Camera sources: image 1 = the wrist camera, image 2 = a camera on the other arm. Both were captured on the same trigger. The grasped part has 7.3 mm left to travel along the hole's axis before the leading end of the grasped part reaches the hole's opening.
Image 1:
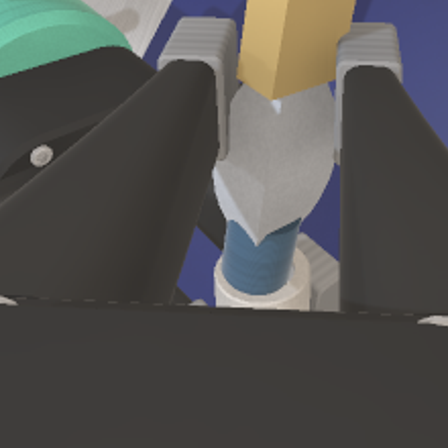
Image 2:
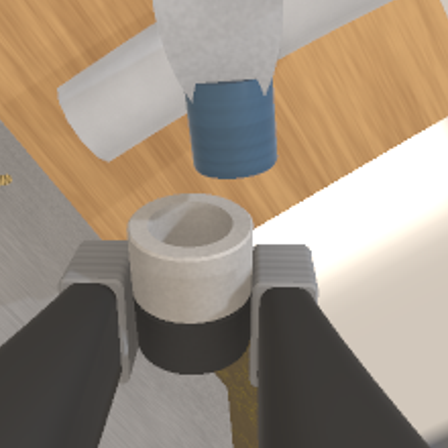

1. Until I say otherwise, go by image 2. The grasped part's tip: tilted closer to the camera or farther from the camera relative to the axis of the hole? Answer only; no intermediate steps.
closer
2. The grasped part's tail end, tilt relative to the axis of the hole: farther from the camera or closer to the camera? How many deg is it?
7 deg farther
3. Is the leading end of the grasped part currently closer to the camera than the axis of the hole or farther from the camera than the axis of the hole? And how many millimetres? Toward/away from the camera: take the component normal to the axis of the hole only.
5.4 mm farther
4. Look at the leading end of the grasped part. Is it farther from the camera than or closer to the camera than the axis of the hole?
farther
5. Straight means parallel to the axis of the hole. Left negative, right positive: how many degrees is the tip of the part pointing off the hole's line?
5°
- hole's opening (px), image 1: [262, 268]
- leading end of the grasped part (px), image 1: [255, 270]
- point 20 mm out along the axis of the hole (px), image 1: [261, 186]
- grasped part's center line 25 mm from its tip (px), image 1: [275, 159]
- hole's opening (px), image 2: [190, 223]
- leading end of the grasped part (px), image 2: [235, 164]
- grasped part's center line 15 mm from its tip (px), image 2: [226, 65]
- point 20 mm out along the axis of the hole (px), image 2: [185, 99]
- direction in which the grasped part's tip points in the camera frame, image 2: [0.09, 0.88, 0.48]
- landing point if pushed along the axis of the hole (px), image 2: [235, 205]
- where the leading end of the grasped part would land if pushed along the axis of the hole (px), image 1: [256, 301]
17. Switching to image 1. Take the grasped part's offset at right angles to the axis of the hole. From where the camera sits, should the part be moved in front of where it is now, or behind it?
behind
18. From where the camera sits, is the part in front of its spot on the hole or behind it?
in front
